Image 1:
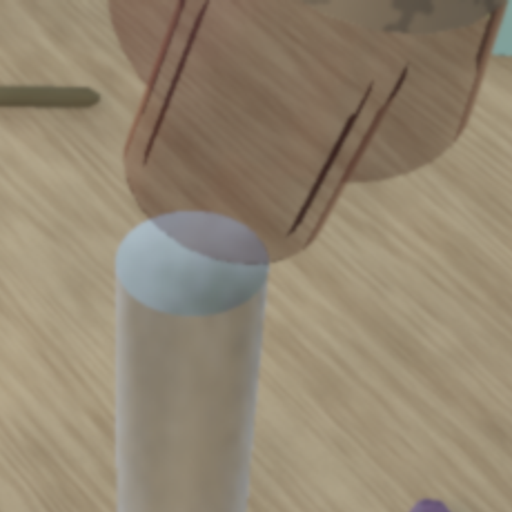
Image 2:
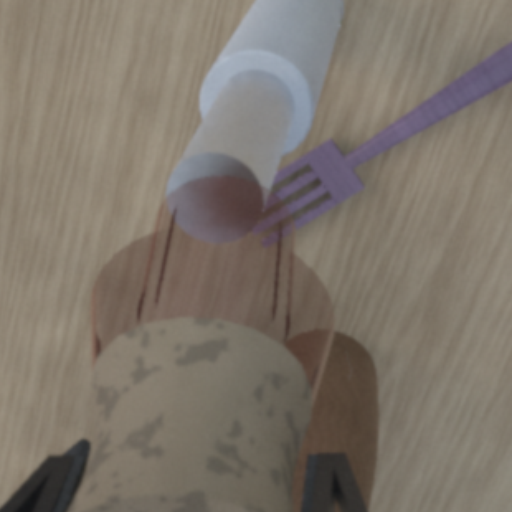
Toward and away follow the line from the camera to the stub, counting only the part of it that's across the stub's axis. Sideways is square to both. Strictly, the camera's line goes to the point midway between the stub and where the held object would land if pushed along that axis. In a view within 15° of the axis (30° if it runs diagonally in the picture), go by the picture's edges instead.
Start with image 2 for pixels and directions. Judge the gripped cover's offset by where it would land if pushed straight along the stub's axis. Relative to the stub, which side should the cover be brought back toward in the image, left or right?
Left
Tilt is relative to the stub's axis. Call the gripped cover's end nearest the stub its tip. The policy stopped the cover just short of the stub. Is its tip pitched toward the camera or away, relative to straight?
Its tip is pitched toward the camera.
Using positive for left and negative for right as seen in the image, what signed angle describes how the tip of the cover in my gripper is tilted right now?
9°
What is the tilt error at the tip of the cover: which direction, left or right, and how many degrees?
Left, 9°
